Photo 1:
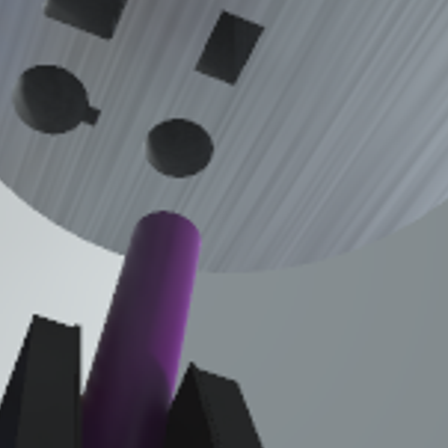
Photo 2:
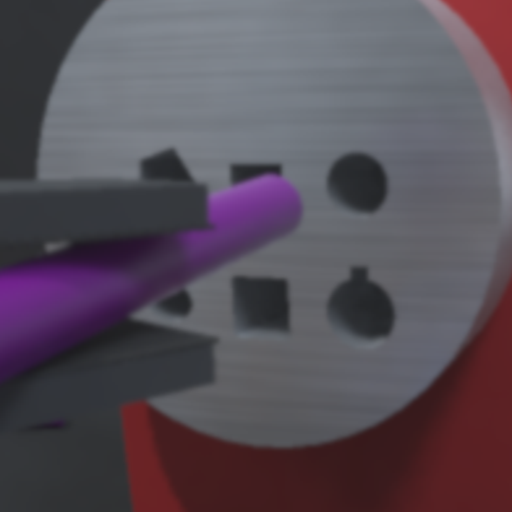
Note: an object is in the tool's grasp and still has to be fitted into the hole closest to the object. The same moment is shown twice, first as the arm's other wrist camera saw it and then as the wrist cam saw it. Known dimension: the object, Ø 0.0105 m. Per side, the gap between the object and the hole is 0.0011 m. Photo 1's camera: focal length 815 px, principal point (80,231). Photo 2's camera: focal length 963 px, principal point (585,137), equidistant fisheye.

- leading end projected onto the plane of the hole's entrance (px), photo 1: (178,132)
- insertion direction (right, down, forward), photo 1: [0.15, -0.60, 0.78]
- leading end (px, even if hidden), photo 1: (167,237)
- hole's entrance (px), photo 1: (178,149)
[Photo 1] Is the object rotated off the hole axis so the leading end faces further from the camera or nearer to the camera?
further
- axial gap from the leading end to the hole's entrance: 31.4 mm
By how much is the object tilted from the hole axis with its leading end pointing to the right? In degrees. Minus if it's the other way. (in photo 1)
4
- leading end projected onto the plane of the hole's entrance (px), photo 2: (341,191)
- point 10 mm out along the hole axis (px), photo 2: (339,188)
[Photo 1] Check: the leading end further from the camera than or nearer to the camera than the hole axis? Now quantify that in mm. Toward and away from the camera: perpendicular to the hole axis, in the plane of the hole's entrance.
3.5 mm nearer
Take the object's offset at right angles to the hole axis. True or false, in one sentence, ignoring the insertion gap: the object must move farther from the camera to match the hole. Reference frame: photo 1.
True, it must move farther from the camera.
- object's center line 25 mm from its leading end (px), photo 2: (200,237)
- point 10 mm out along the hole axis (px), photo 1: (175,178)
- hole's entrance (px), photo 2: (357,184)
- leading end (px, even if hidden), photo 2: (275,206)
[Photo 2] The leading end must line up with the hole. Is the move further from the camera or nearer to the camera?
nearer
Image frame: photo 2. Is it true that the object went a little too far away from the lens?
Yes
